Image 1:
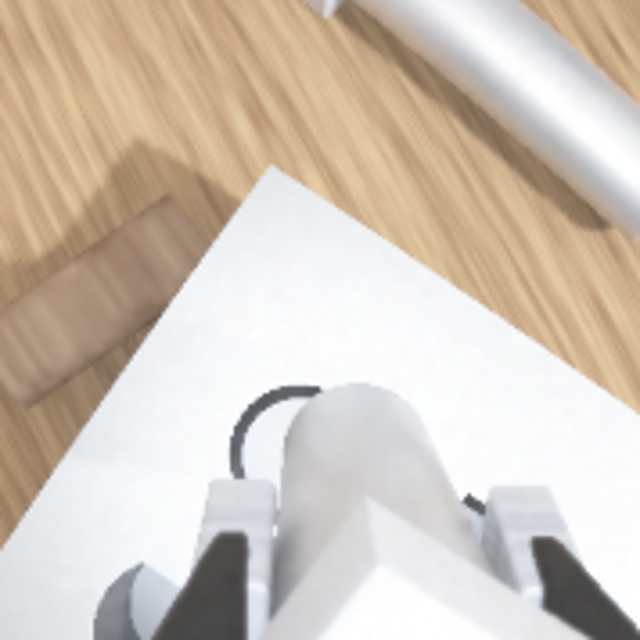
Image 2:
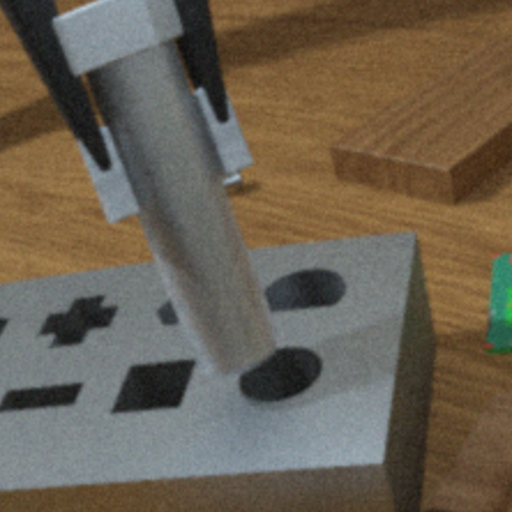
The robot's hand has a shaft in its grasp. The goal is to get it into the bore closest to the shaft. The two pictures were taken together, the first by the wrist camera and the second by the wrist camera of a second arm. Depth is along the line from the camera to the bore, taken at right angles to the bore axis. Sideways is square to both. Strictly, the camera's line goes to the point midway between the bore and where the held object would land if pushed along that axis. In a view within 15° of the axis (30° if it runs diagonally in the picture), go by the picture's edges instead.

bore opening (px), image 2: [280, 373]

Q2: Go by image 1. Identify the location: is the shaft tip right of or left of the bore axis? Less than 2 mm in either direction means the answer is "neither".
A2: right

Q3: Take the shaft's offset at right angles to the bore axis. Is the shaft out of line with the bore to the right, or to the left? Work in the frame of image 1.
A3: right
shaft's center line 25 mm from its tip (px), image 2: [208, 273]
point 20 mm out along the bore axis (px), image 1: [298, 453]
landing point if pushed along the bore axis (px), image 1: [353, 452]
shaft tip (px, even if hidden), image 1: [356, 451]

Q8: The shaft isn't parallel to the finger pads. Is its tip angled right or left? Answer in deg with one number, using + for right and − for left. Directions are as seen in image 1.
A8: 0
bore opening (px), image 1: [299, 454]
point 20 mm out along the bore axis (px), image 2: [262, 313]
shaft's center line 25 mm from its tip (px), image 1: [365, 502]
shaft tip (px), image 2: [242, 360]
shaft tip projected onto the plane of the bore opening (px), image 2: [251, 388]

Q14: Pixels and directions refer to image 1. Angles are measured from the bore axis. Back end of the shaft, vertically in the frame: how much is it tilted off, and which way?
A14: 16°, down

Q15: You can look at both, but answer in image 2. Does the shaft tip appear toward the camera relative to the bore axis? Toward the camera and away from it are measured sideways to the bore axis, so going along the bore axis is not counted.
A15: yes

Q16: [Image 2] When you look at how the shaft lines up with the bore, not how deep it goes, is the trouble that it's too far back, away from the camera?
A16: No
